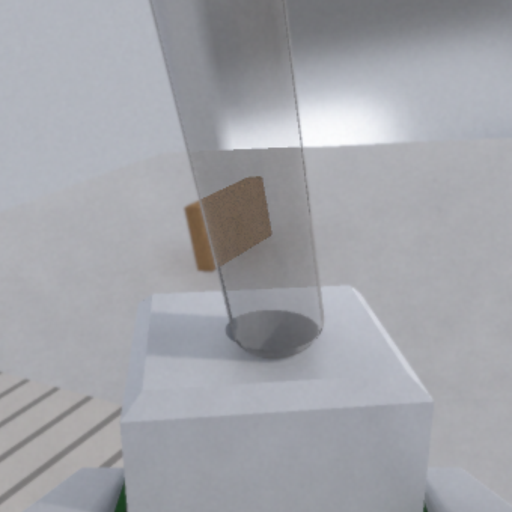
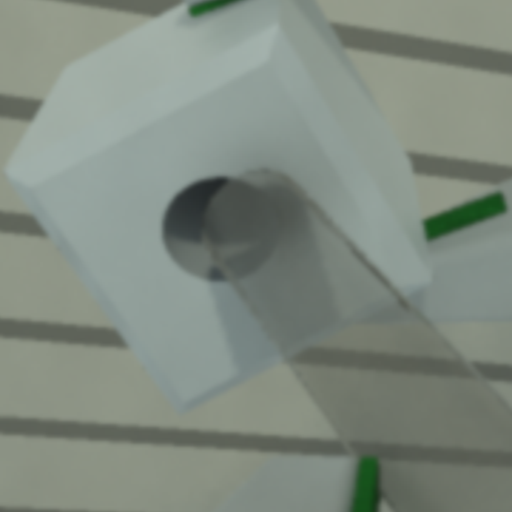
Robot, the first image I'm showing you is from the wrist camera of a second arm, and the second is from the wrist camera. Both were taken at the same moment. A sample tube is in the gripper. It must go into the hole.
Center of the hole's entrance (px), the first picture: (272, 328)
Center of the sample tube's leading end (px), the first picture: (278, 327)
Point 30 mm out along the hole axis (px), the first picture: (273, 102)
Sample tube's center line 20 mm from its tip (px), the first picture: (254, 199)
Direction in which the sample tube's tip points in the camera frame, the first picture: [0.14, 0.76, 0.63]
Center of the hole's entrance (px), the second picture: (221, 230)
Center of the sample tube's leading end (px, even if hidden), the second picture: (252, 217)
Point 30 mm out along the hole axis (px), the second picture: (197, 378)
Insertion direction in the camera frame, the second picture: [-0.13, -0.30, 0.94]
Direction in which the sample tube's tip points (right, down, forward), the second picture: [-0.48, -0.29, 0.83]
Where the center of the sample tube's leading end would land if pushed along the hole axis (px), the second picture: (253, 209)
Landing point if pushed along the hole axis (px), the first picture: (278, 342)

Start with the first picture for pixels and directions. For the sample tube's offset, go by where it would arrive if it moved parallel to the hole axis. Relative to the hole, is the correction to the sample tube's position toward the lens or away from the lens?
Away from the lens

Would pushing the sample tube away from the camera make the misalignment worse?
No

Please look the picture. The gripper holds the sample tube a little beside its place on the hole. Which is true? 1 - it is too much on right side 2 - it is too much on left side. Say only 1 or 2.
1

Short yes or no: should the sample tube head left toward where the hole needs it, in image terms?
Yes

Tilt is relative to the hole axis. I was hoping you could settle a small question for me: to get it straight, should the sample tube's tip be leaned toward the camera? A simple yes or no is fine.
Yes

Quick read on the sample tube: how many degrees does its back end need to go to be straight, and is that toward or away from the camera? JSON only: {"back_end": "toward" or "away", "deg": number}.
{"back_end": "away", "deg": 20}

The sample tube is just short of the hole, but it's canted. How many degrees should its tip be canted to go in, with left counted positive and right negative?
+8°

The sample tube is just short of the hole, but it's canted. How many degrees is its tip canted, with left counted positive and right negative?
-8°
